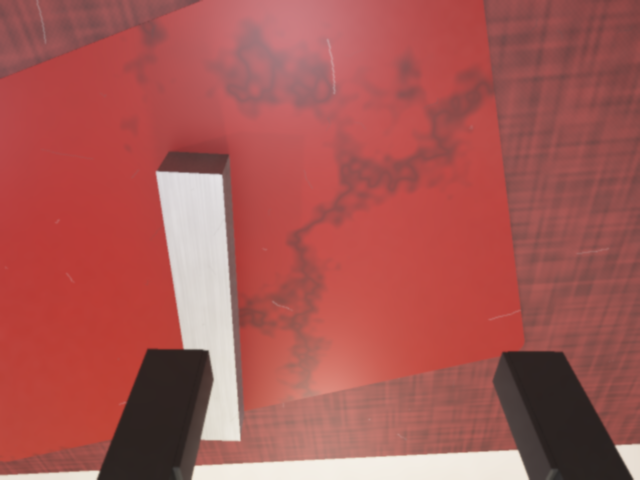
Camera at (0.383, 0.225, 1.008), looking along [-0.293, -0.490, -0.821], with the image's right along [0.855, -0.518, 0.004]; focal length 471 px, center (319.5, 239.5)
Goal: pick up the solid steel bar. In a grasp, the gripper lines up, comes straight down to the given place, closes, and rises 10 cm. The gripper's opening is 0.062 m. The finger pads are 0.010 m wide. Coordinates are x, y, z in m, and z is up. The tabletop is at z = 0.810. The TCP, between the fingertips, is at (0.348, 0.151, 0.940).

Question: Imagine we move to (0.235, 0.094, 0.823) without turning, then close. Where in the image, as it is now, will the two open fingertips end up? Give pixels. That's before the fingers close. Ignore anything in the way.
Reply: (154, 329) and (267, 330)

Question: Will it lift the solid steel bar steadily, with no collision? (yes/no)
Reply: yes
